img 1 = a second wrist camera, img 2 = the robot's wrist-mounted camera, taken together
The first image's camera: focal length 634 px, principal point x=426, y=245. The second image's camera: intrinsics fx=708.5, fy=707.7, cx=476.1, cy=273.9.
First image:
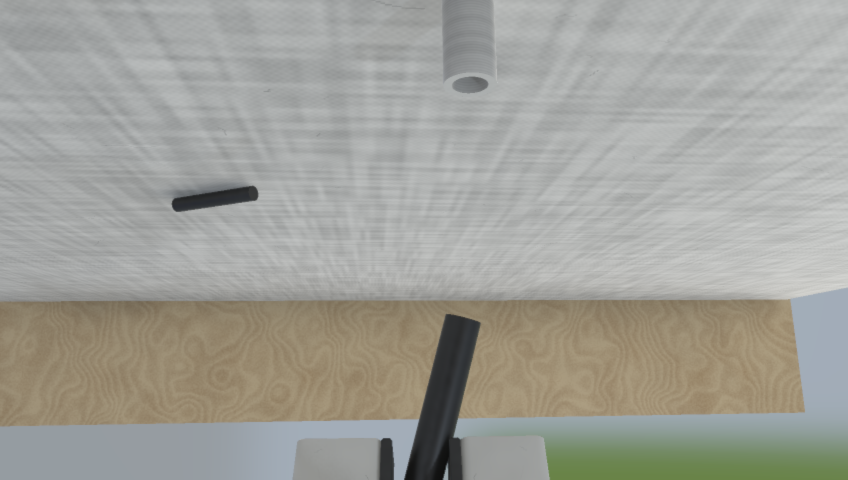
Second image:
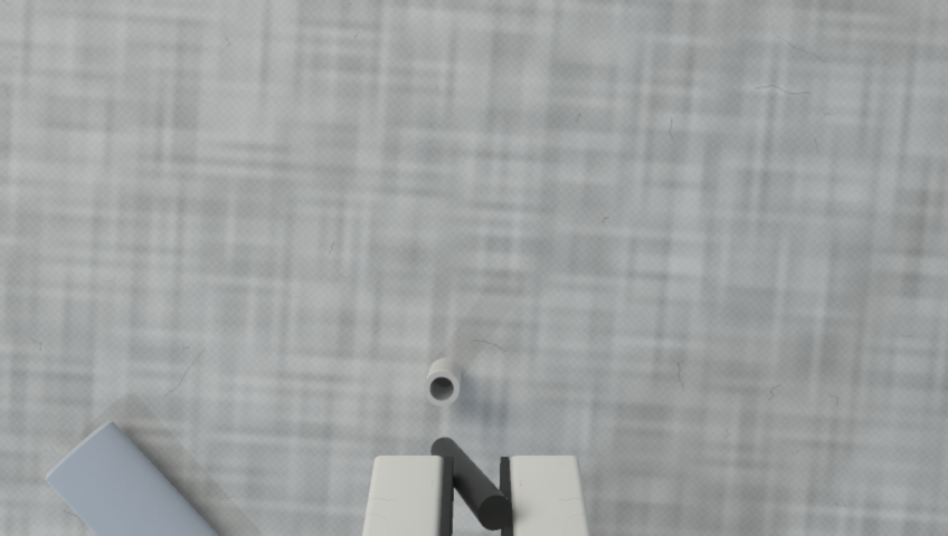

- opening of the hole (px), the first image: x=470, y=85
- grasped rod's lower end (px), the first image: x=463, y=318
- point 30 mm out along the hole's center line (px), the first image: x=474, y=244
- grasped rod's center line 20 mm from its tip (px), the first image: x=432, y=442
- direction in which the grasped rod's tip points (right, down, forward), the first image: [0.25, -0.95, 0.18]
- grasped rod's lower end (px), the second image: x=443, y=450
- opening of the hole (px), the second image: x=441, y=388
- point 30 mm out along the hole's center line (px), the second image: x=435, y=415
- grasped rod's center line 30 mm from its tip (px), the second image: x=480, y=495
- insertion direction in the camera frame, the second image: [0.00, -0.05, 1.00]
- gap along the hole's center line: 43.2 mm
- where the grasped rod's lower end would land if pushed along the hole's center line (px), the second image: x=451, y=404
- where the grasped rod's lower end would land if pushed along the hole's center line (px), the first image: x=457, y=73
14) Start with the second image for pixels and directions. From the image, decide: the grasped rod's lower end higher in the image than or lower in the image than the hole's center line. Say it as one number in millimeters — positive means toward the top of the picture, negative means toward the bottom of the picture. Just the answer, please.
-4.5
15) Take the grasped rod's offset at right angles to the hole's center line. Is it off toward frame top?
No
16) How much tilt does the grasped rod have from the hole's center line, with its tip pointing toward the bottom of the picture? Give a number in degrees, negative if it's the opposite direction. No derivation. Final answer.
1
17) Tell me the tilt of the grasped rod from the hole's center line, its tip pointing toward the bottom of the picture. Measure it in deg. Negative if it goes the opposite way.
1
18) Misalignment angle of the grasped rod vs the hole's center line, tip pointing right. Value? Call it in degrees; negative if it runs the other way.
-15
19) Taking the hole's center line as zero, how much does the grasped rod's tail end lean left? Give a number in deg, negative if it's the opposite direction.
-15
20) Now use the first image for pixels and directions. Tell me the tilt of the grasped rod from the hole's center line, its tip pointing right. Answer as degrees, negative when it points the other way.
15
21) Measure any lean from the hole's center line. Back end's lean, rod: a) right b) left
b
